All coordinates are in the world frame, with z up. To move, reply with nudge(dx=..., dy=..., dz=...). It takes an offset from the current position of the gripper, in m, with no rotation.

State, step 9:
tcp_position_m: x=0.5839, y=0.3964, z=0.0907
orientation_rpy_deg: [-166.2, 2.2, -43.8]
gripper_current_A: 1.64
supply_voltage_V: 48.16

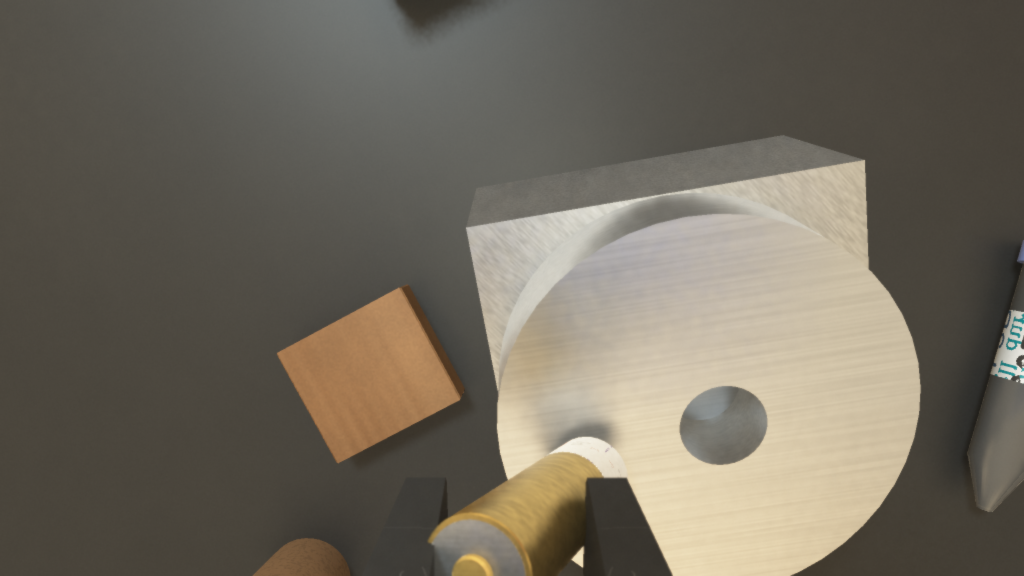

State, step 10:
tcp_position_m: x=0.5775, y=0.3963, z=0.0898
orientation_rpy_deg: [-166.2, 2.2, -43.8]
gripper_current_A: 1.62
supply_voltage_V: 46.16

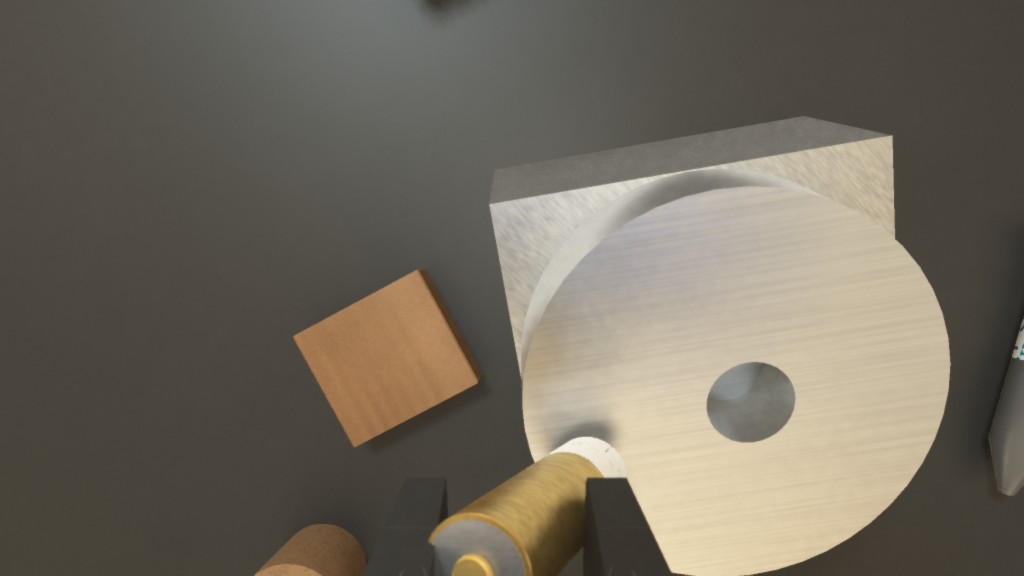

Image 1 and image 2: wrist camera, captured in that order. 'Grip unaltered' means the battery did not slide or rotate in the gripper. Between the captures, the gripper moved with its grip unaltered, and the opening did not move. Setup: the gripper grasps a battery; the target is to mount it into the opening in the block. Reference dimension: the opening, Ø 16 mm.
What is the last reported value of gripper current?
1.62 A
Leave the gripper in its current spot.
nudge(dx=0.0000, dy=0.0000, dz=0.0000)
